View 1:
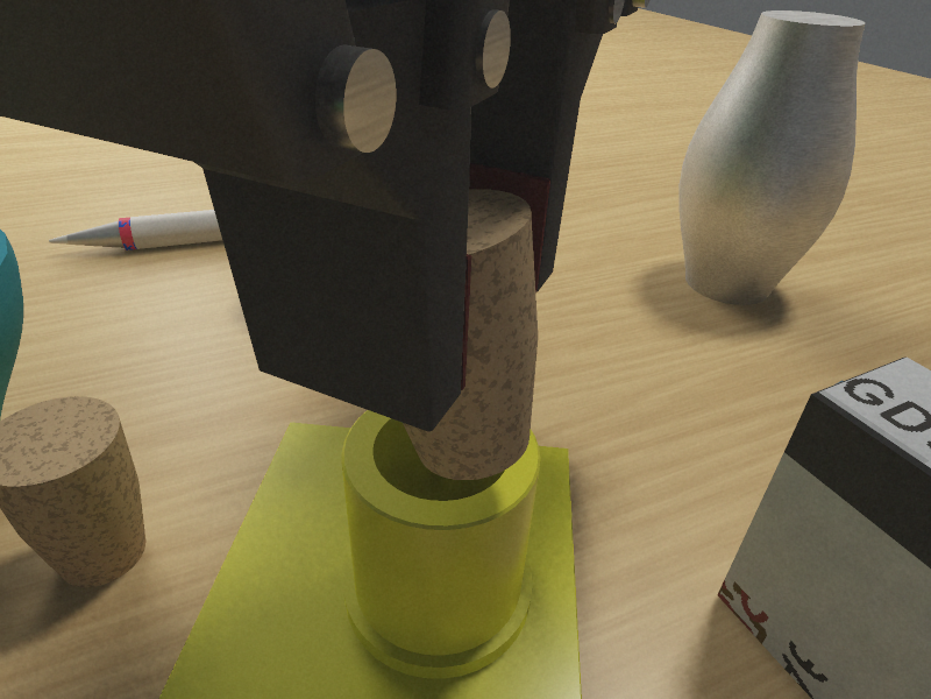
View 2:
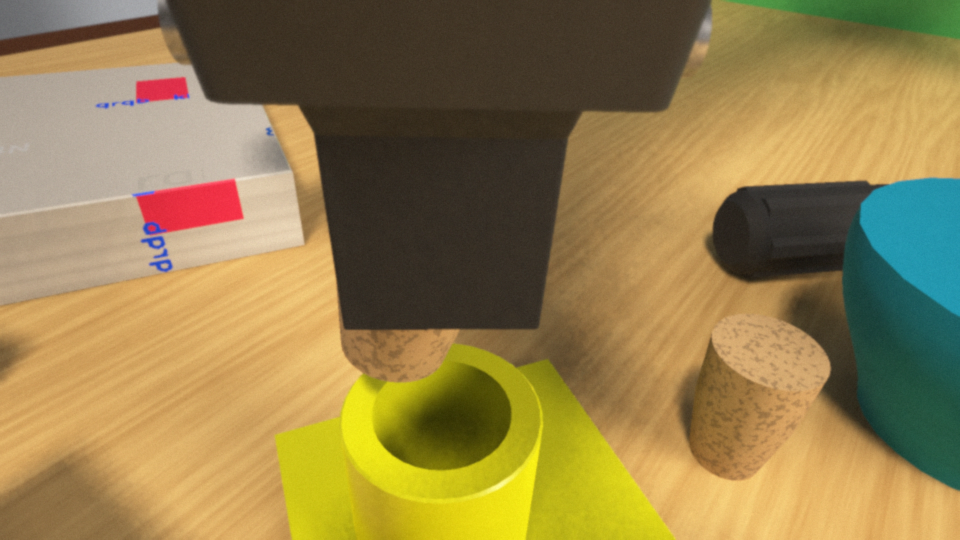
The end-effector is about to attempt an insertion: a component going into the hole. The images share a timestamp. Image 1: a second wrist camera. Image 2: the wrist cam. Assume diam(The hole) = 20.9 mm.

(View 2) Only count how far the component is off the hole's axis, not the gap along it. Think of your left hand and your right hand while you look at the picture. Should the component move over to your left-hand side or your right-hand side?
It should move over to the right-hand side.
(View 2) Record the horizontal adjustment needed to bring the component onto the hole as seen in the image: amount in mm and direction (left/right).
6.8 mm right
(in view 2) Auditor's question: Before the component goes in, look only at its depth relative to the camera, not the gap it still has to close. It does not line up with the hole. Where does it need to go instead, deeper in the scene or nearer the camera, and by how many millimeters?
Nearer the camera, 5.3 mm
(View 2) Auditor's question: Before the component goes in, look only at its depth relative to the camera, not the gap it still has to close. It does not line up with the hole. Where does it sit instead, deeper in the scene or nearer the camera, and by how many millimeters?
Deeper in the scene, 5.3 mm
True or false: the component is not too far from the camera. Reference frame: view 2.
False
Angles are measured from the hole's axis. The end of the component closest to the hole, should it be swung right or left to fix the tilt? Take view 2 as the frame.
It should be swung right.
